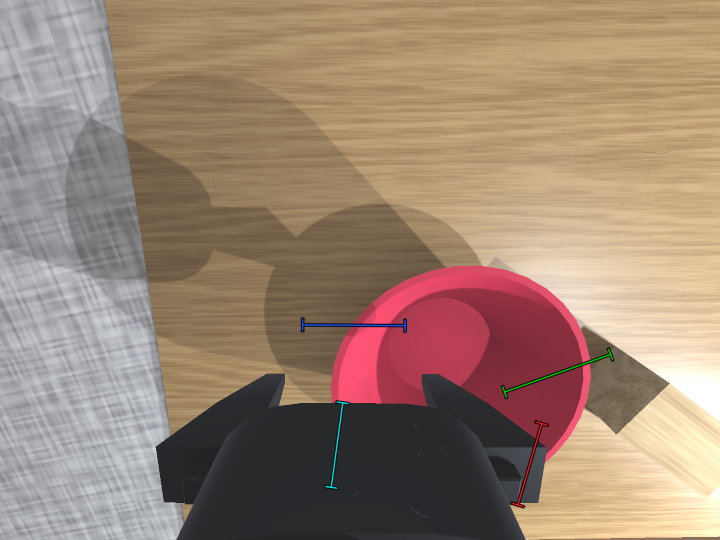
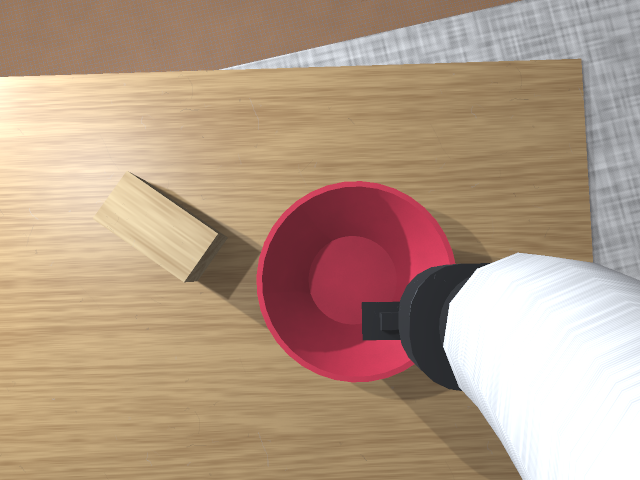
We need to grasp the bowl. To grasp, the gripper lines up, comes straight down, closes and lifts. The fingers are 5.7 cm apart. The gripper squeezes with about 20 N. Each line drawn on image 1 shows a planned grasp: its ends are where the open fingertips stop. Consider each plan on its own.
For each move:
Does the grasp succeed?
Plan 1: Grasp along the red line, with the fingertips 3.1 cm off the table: No.
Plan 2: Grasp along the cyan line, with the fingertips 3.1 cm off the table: No.
